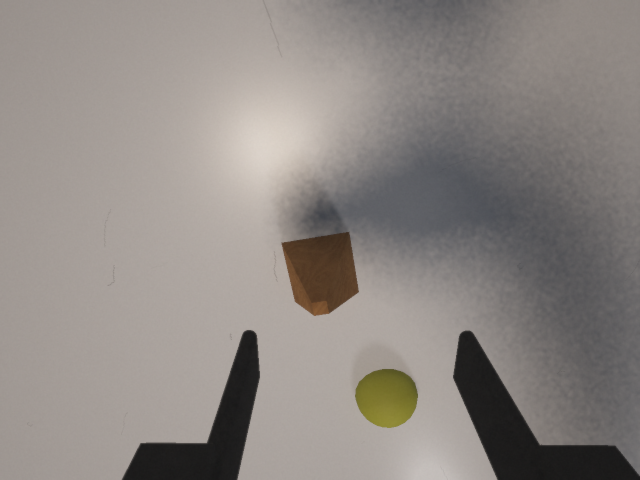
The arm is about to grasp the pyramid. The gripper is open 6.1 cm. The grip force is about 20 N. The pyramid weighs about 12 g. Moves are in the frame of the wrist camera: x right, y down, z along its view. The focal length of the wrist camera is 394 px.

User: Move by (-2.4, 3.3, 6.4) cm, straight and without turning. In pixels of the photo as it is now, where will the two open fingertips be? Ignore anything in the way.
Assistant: (229, 386) and (358, 387)

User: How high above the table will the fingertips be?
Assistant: 4.0 cm

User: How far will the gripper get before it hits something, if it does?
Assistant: All the way

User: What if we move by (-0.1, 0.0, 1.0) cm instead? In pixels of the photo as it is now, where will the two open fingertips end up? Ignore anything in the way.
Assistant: (260, 347) and (442, 347)

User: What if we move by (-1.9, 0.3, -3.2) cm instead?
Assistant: (153, 410) and (418, 411)

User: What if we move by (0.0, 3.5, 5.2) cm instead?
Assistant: (276, 401) and (415, 402)

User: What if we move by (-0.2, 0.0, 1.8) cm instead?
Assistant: (260, 341) and (432, 341)
